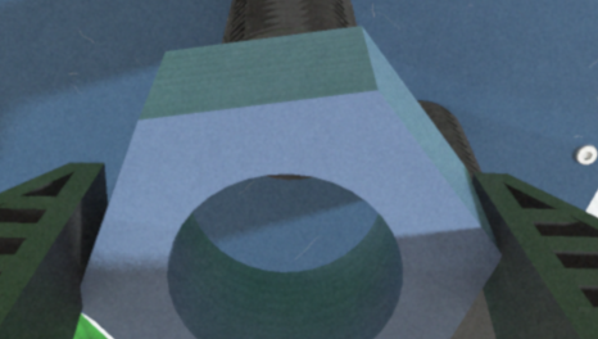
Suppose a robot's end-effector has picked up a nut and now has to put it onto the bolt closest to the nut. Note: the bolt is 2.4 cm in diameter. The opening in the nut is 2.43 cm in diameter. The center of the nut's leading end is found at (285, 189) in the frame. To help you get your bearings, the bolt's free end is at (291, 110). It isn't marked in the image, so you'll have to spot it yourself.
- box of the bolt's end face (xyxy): [215, 35, 366, 178]
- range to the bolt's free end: 12.3 cm
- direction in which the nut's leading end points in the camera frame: [0.00, -0.50, 0.86]
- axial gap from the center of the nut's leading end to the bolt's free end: 20.8 mm
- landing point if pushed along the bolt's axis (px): (286, 124)
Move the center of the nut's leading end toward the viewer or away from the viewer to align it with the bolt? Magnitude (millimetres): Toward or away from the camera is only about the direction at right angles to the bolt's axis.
2.2 mm toward
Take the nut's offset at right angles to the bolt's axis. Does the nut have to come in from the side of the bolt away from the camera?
Yes
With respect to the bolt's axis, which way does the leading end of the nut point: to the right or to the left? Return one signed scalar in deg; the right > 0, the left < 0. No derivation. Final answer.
0.0
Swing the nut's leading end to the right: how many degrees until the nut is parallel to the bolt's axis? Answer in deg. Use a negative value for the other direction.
0.0
